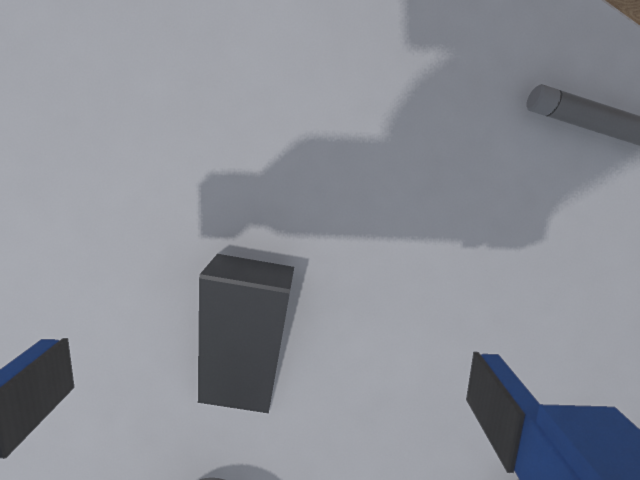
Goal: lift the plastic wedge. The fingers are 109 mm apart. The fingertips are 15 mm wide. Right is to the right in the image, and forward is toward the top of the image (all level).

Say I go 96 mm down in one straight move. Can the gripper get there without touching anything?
Yes.
